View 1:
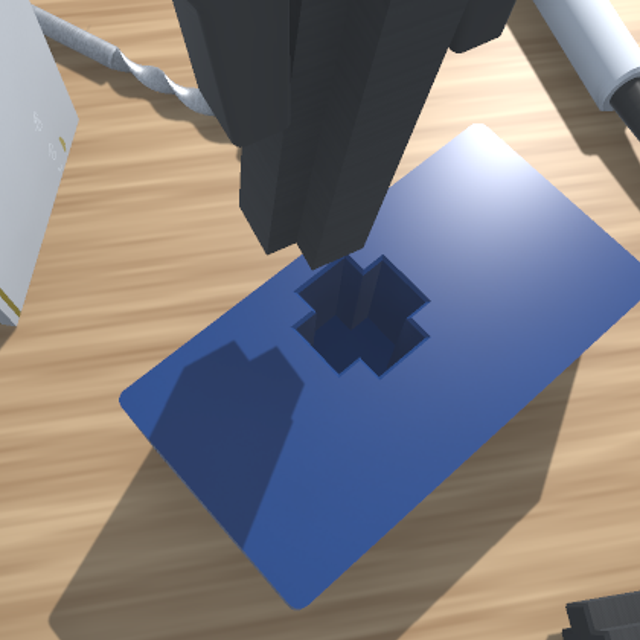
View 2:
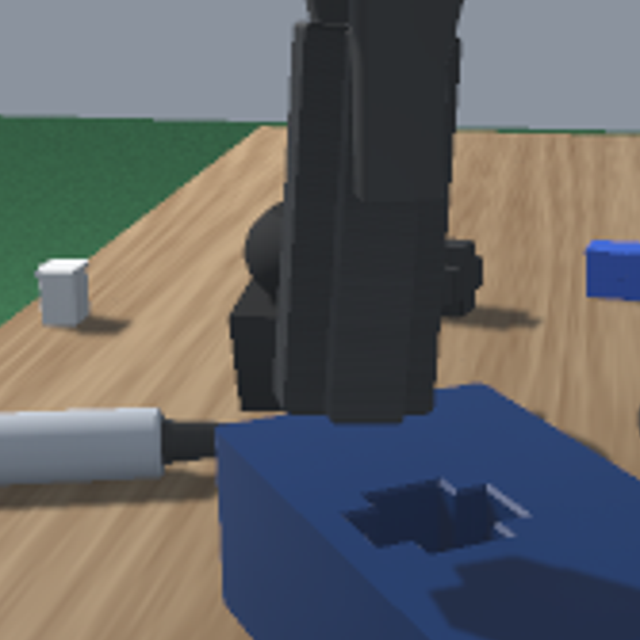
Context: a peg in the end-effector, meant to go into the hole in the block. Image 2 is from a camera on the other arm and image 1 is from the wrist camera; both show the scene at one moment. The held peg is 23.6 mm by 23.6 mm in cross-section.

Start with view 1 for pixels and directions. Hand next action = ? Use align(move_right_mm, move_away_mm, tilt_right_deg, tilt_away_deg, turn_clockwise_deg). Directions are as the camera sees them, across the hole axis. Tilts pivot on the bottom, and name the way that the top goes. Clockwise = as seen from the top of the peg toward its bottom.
align(14.0, -8.0, -6, 2, -13)

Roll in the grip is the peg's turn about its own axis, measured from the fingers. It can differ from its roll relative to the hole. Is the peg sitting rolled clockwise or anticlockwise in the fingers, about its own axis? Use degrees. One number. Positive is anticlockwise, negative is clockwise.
0
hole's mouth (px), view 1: [361, 314]
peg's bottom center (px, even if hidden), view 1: [307, 210]
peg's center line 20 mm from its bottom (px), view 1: [323, 139]
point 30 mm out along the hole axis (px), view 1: [380, 235]
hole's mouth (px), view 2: [435, 514]
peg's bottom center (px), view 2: [352, 406]
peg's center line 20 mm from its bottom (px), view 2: [360, 283]
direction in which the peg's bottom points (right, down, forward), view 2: [-0.09, 0.97, 0.20]
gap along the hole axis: 23.2 mm
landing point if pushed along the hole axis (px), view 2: [355, 539]
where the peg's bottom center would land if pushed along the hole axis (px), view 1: [304, 273]
